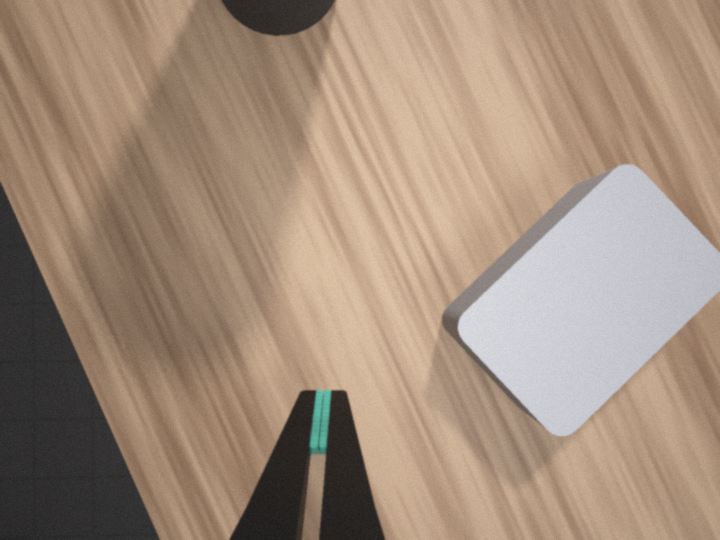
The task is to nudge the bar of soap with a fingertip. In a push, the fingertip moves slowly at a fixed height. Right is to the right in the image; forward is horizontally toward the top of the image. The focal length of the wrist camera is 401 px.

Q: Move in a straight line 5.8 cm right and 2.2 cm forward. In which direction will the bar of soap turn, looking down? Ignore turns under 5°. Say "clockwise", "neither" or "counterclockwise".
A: neither

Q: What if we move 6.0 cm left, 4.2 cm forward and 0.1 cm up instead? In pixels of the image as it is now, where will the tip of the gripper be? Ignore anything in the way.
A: (147, 272)

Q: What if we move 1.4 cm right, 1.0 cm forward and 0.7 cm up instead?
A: (364, 368)
